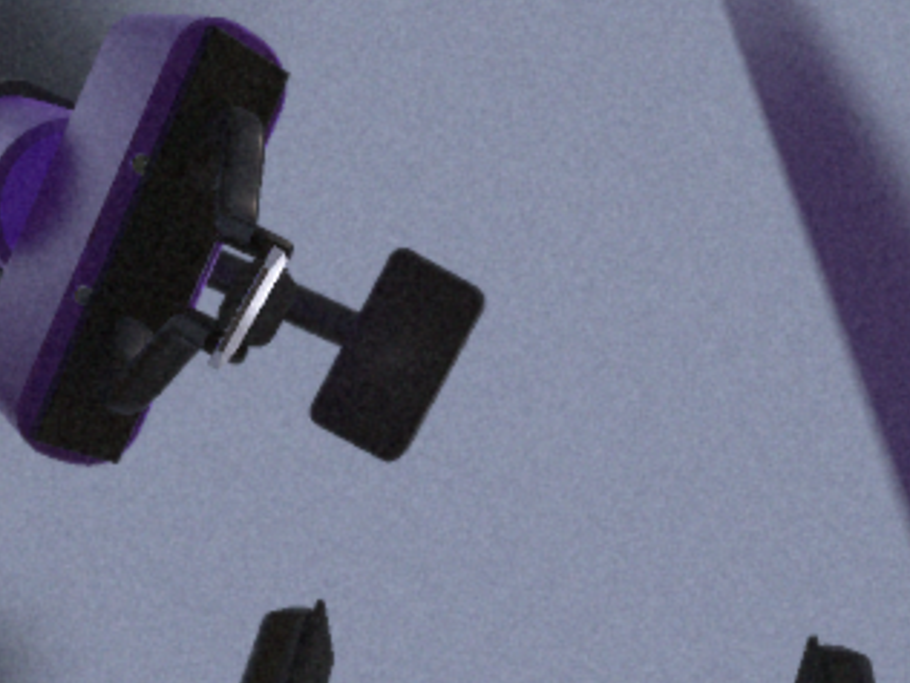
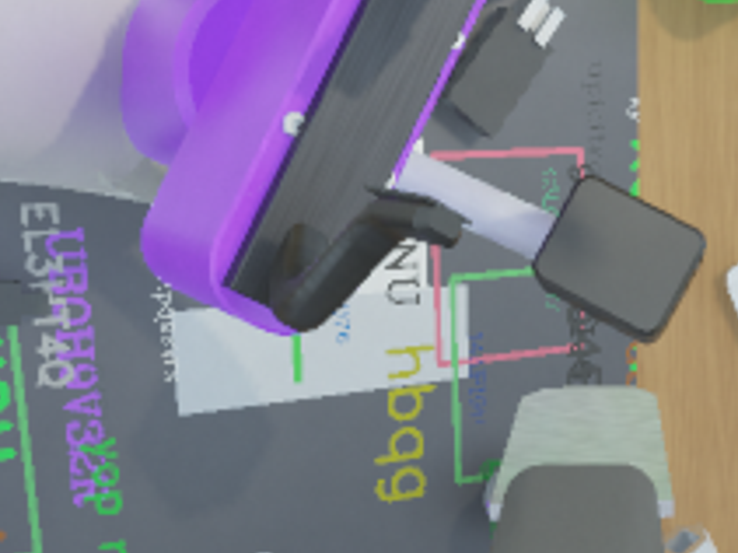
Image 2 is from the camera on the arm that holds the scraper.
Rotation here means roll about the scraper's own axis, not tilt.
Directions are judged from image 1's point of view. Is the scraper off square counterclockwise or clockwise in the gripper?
clockwise

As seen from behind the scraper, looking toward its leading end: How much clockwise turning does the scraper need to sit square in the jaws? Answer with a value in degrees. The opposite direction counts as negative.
5

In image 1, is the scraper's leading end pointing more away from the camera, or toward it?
toward

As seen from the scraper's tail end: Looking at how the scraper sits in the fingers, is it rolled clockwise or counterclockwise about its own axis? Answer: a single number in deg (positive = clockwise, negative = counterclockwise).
-5
